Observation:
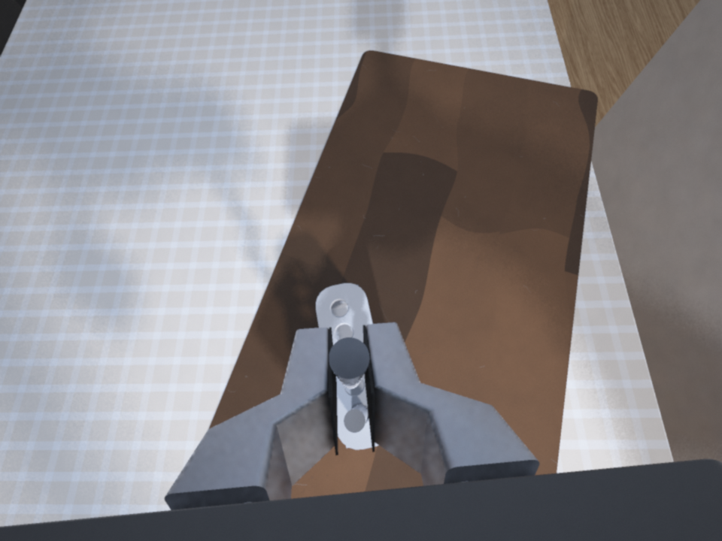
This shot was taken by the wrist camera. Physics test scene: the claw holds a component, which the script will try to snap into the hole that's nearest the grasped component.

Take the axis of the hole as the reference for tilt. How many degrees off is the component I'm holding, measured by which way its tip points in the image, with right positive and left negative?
-3.8°
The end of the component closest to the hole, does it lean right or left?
It leans left.
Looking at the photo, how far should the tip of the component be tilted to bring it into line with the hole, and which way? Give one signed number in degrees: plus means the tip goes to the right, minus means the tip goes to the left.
3.8°
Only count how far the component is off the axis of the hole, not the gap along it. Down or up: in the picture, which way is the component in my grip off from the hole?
up
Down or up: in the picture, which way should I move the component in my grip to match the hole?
down
